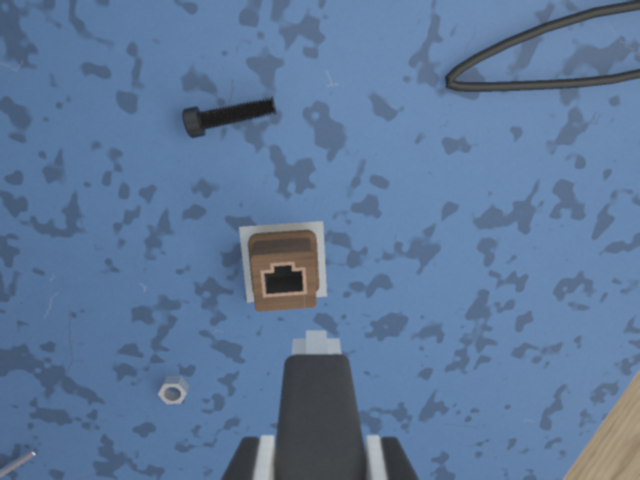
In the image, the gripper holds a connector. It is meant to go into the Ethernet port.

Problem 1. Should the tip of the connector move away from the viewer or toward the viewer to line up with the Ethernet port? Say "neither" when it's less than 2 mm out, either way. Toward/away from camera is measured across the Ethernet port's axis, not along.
Toward
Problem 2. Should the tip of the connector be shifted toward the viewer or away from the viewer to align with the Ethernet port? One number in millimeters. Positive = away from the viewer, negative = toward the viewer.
-4.3
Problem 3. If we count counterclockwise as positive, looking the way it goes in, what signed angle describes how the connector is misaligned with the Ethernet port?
-3.1°
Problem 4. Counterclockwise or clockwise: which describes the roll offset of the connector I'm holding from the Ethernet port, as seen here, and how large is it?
Clockwise, 3.1°.
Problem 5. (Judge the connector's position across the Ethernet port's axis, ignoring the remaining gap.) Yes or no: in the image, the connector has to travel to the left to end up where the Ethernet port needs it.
Yes
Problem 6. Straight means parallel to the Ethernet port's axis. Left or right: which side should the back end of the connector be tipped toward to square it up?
Right
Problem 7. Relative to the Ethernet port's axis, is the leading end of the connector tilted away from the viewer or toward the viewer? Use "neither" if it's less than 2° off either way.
Away
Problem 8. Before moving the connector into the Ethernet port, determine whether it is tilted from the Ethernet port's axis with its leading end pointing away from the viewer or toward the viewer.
Away
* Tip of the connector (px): [316, 350]
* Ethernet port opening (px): [284, 282]
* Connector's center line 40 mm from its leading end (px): [319, 462]
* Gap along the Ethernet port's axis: 36.0 mm
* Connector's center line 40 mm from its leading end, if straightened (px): [330, 473]
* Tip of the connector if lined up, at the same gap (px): [283, 337]
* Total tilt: 4.2°
